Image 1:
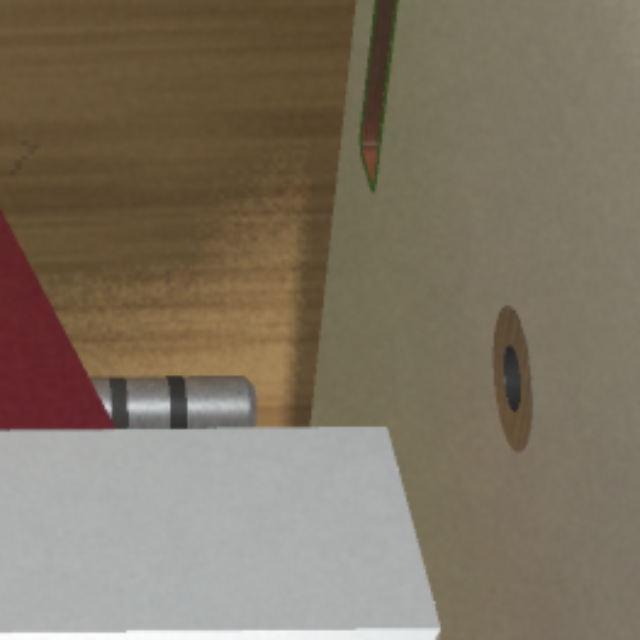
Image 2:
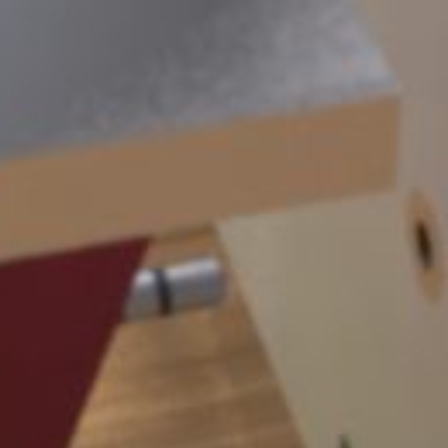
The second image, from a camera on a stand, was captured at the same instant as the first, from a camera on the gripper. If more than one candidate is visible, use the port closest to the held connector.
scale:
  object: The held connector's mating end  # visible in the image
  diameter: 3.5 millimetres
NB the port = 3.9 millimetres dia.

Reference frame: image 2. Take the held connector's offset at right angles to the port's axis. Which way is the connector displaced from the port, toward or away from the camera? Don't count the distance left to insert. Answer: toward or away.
toward
